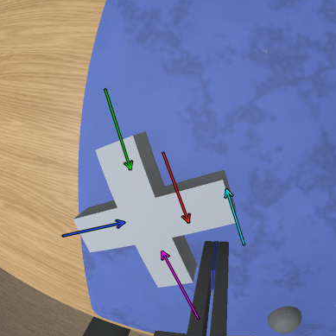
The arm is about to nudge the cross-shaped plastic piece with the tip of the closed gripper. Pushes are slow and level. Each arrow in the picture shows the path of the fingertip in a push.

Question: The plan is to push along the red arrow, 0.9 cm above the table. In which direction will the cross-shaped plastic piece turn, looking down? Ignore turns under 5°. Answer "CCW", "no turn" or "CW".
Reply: CW
